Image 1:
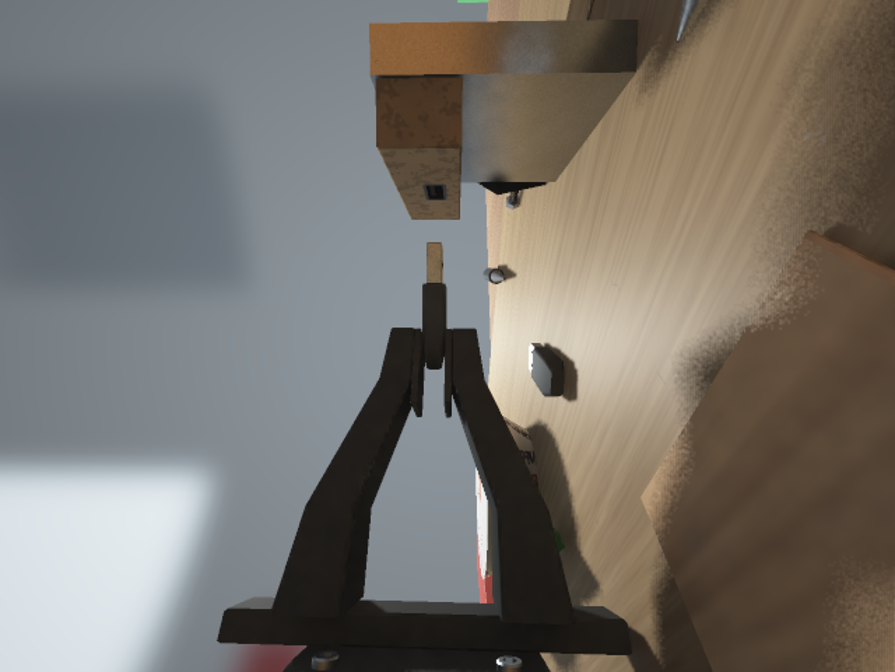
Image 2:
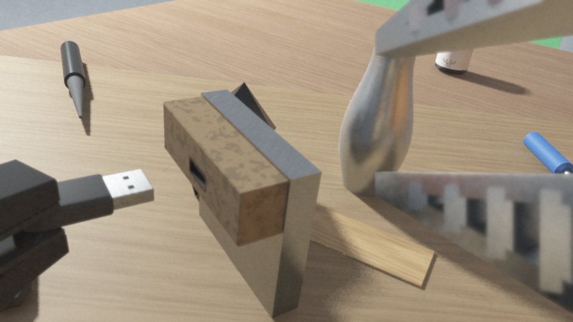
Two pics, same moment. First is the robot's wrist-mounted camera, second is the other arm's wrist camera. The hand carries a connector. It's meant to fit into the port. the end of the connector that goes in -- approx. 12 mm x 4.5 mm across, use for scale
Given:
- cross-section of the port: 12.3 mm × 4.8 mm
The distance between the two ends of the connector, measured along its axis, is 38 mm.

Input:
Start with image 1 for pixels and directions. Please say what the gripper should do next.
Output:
It's lined up and straight, so push it straight in.
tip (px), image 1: (435, 246)
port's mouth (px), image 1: (435, 192)
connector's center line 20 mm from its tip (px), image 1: (435, 311)
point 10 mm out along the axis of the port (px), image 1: (435, 226)
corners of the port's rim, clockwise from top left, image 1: (425, 185), (442, 185), (444, 199), (429, 199)
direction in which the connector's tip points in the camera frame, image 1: [0.01, -1.00, -0.06]
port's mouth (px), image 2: (197, 173)
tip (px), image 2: (147, 184)
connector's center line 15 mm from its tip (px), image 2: (96, 195)
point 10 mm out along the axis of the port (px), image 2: (167, 180)
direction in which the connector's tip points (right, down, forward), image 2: [0.84, -0.20, 0.51]
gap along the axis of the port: 16.1 mm
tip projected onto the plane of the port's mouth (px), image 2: (197, 173)
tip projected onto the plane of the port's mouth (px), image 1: (435, 192)
